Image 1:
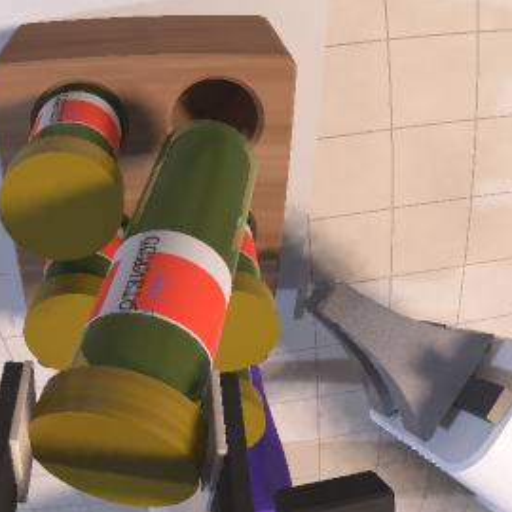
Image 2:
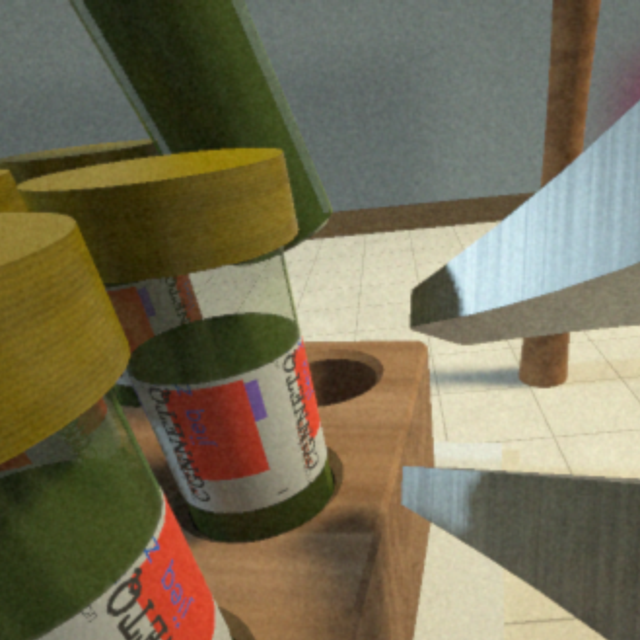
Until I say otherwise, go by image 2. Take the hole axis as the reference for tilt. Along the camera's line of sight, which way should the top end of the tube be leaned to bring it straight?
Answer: Away from the camera

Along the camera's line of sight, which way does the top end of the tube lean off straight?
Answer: Toward the camera

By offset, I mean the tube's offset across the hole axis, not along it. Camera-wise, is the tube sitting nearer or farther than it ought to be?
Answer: farther

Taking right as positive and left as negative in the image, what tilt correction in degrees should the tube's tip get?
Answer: -16°

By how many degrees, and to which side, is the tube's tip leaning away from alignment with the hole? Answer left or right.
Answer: 16 degrees, right

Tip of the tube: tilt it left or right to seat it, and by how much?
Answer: Left by 16°

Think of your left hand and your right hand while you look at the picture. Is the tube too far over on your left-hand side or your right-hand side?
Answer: It's too far over on the left-hand side.

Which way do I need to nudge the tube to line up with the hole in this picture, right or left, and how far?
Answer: Right, 3.3 mm
